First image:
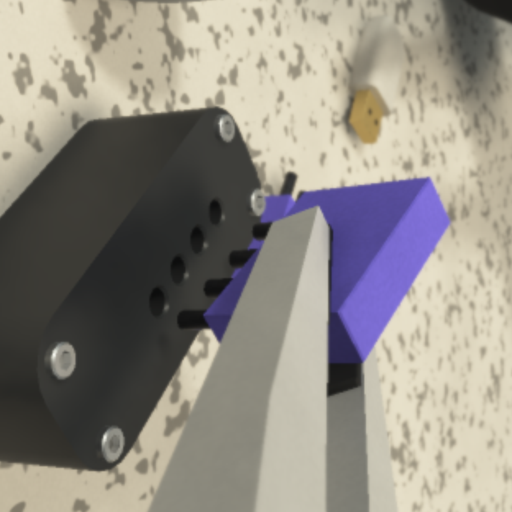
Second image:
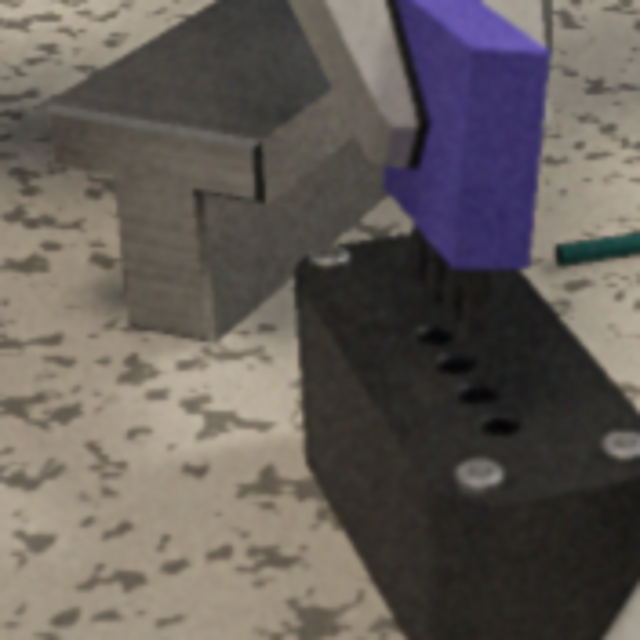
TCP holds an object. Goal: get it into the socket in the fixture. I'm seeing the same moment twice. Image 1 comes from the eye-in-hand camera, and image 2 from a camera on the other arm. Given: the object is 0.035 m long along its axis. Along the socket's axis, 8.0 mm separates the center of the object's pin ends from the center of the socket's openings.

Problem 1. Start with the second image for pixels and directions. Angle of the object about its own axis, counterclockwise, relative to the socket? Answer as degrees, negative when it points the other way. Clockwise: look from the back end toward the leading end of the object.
-3.8

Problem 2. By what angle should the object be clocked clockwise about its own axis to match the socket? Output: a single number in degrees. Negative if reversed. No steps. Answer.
-3.8

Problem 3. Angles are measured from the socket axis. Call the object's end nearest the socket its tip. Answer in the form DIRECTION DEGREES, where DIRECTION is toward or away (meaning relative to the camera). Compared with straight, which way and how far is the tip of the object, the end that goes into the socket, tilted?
toward 9.1

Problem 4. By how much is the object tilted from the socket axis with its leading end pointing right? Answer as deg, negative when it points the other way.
-5.8

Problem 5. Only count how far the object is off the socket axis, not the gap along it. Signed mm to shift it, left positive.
-2.3 mm

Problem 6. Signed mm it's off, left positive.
2.3 mm

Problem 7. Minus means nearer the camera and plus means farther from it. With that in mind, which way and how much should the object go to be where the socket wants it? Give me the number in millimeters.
-3.2 mm

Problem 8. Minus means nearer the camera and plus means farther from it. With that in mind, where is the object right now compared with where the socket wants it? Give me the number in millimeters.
+3.2 mm
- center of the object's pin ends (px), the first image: (222, 273)
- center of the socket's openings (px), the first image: (189, 254)
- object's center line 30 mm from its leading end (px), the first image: (370, 265)
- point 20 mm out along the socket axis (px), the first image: (290, 252)
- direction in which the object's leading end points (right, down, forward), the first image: [-0.77, 0.13, 0.62]
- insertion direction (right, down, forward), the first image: [-0.88, 0.08, 0.47]
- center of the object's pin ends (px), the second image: (445, 307)
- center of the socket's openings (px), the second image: (466, 377)
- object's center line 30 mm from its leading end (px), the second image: (466, 62)
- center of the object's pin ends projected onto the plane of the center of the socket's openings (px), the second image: (447, 365)
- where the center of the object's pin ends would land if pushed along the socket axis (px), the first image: (183, 274)

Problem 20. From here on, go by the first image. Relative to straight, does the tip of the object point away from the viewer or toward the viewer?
away
